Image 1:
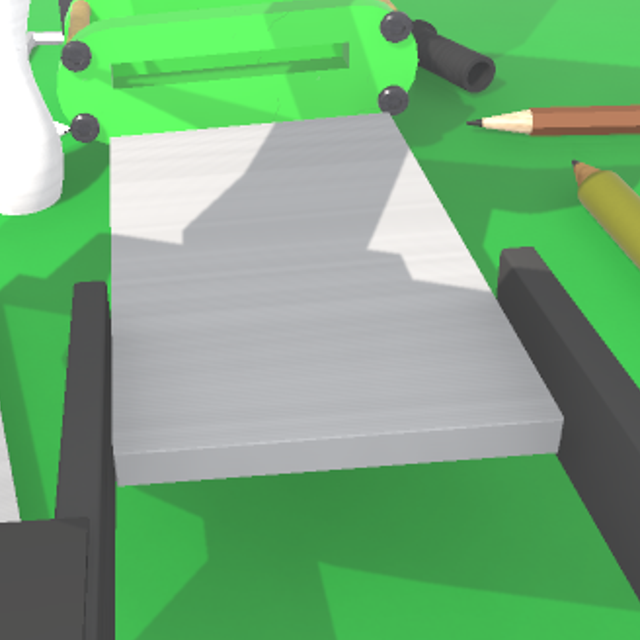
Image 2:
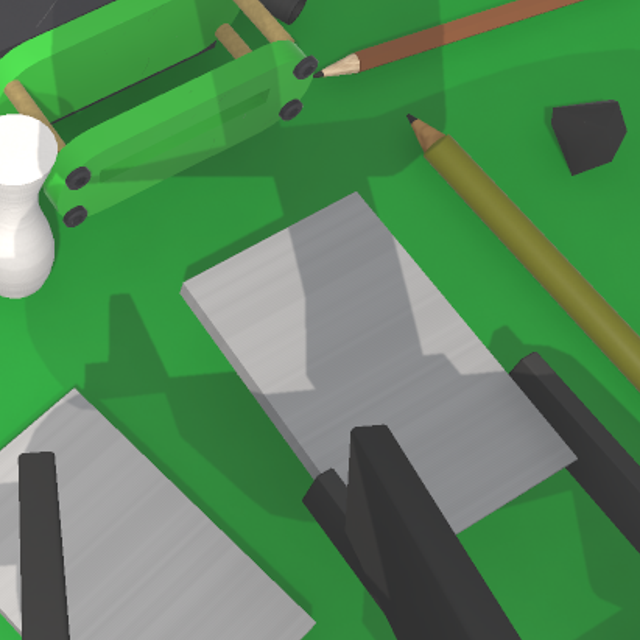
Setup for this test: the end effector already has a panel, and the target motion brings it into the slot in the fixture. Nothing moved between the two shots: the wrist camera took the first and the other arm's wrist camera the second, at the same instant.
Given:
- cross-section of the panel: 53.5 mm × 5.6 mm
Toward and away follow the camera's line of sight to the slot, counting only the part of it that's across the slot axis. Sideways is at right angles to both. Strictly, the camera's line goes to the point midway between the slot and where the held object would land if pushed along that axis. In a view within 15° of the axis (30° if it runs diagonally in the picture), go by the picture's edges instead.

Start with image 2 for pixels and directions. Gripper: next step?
It's lined up and straight, so guide it straight in.
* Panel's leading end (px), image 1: (248, 137)
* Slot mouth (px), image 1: (229, 66)
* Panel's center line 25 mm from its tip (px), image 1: (267, 203)
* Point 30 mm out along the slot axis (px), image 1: (244, 119)
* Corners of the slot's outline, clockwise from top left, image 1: (110, 64), (349, 42), (348, 68), (112, 89)
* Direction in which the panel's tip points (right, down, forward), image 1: [-0.01, -0.50, 0.86]
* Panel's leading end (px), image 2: (268, 241)
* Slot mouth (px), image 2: (185, 135)
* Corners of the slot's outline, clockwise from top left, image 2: (100, 170), (270, 87), (265, 102), (98, 184)
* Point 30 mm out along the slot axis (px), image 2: (250, 217)
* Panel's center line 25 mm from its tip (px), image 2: (327, 317)
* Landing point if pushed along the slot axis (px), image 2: (184, 135)
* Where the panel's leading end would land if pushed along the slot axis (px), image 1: (228, 66)
